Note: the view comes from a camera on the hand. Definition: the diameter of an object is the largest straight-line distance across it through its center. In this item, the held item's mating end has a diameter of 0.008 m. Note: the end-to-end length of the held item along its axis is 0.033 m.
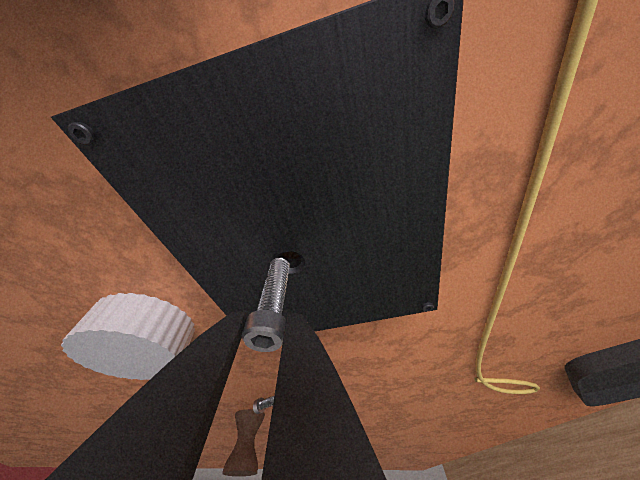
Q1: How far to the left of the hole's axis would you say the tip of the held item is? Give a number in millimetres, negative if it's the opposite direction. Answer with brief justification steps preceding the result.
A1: Tip at [280, 264], hole at [290, 262]
Gap along the axis ≈ 1.6 mm
Pushed straight in, it lands at [280, 262]
Its miss has a component of 9.4 px to the left
Scale that way ≈ 2.46 px/mm
Offset = 9.4 / 2.46 = 3.8 mm
=> +3.8

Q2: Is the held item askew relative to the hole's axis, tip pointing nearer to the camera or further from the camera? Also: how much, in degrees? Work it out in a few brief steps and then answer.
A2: Tip at [280, 264]
30 mm back along its center line: [265, 331]
If it were straight, that would be at [269, 334]
The difference has a component of 2.0 px nearer to the camera
At about 1.83 px/mm, that's 2.0 / 1.83 = 1.1 mm
Its rear end leans asin(1.1 / 30) = 2° that way, so its tip points further from the camera
=> 2° further

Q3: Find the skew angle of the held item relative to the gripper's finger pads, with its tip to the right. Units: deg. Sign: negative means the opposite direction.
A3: +1
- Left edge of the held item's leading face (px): [270, 263]
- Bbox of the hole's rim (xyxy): [278, 254, 301, 270]
